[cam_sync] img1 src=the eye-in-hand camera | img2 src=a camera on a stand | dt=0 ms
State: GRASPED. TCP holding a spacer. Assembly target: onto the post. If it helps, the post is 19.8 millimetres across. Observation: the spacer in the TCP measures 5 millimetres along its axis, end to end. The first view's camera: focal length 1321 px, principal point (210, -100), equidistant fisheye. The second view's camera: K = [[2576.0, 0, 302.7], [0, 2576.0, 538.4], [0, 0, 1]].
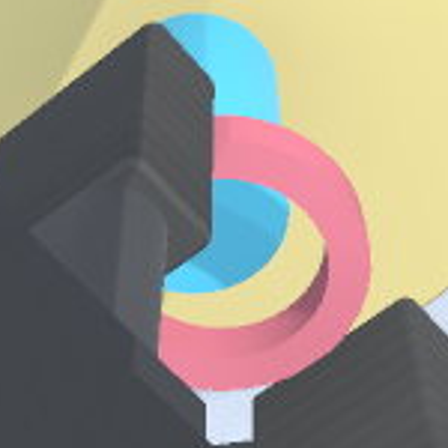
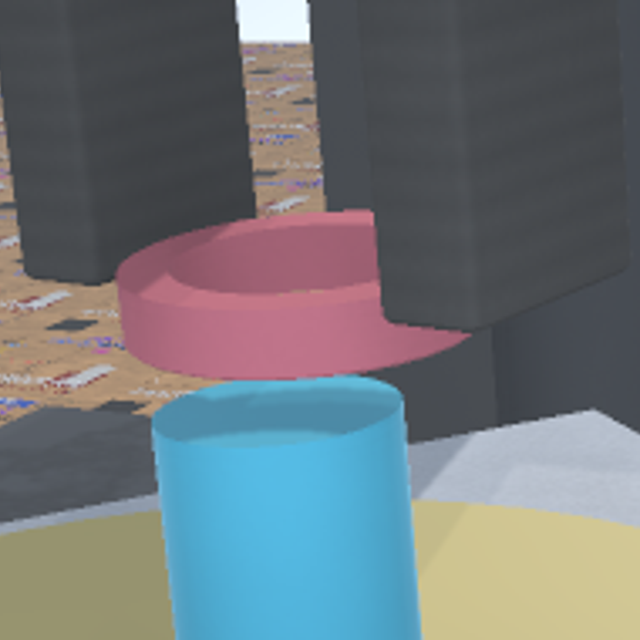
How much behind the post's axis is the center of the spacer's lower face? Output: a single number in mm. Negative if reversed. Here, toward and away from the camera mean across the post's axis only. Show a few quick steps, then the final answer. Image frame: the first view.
The first view: leading end at (220, 243), post at (192, 211)
The second view: leading end at (306, 325), post at (276, 408)
Let g be the gap along the axis, d the offset away from the first view's camera, and s the offset to the right in the first view
s ≈ 2.9 mm
In the first view it looks 3.0 mm out along the axis: 0.47 g + 0.88 d - 0.02 s = 3.0
In the second view it looks 6.2 mm out along the axis: 0.96 g - 0.28 d + 0.03 s = 6.2
Solving: g = 6.4 mm, d = 0.1 mm
Answer: 0.1
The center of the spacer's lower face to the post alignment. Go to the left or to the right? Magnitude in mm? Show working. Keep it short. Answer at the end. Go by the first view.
Leading end at (220, 243), post at (192, 211)
Gap along the axis ≈ 6.4 mm
Pushed straight on, it lands at (220, 212)
Its miss has a component of 28.4 px to the right
Scale that way ≈ 9.8 px/mm
Offset = 28.4 / 9.8 = 2.9 mm
Answer: 2.9 mm left
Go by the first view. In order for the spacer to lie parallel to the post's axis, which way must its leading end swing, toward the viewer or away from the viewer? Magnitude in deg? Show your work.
Leading end at (220, 243)
10 mm back along its center line: (220, 299)
If it were straight, that would be at (220, 296)
The difference has a component of 2.8 px away from the viewer
At about 9.2 px/mm, that's 2.8 / 9.2 = 0.3 mm
Its rear end leans asin(0.3 / 10) = 2° that way, so its leading end points toward the viewer
Answer: 2° away
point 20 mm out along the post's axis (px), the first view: (187, 316)
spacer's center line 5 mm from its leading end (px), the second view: (300, 263)
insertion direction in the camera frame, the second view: [0.09, 0.94, 0.33]
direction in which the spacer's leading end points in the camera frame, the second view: [0.08, 0.93, 0.35]
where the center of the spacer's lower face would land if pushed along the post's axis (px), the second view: (313, 404)
